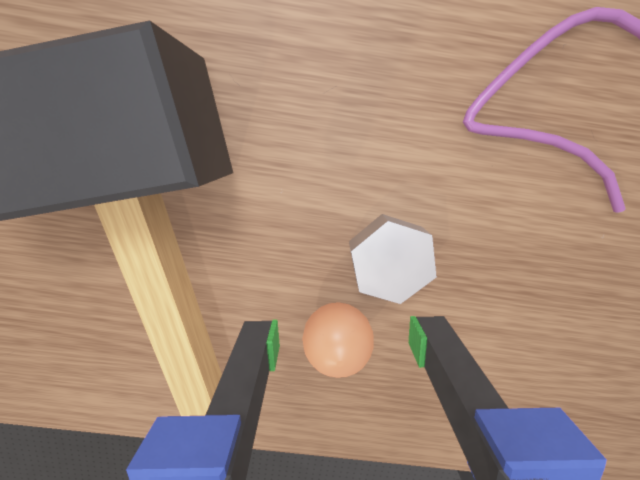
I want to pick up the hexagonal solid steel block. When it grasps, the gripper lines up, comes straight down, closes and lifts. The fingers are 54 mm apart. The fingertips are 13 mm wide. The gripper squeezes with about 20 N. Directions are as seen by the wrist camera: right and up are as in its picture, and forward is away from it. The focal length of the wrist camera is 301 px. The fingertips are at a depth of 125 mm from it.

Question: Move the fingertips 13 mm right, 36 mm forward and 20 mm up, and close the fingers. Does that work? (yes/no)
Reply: no

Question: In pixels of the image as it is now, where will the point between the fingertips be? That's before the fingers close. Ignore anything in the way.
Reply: [361, 273]

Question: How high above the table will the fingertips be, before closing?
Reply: 20 mm
